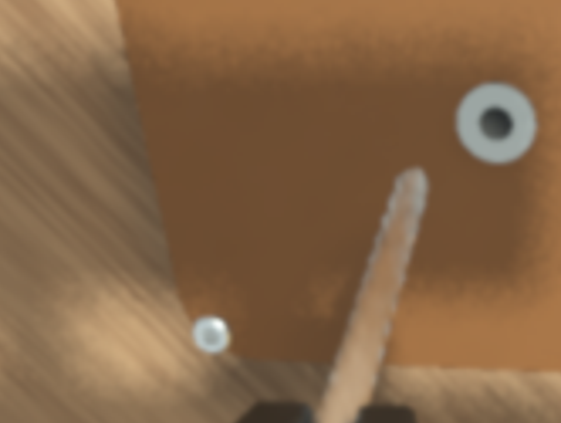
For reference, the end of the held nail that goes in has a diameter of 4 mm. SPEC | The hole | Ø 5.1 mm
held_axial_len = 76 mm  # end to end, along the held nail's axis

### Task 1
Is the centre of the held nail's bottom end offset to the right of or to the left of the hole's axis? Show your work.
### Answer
Tip at (417, 169), hole at (495, 124)
Gap along the axis ≈ 22.8 mm
Pushed straight in, it lands at (454, 113)
Its miss has a component of 41.2 px to the left
Scale that way ≈ 6.8 px/mm
Offset = 41.2 / 6.8 = 6.1 mm
Answer: Left

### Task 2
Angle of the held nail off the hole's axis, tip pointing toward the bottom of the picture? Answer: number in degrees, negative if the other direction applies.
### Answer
1

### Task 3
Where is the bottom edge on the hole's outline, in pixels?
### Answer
(495, 141)

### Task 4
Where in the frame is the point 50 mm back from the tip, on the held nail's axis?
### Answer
(361, 350)

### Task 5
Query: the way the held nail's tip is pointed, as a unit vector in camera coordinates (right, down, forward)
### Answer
[0.07, -0.53, 0.85]

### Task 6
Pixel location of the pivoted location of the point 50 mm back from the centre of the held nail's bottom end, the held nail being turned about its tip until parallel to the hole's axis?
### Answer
(293, 353)
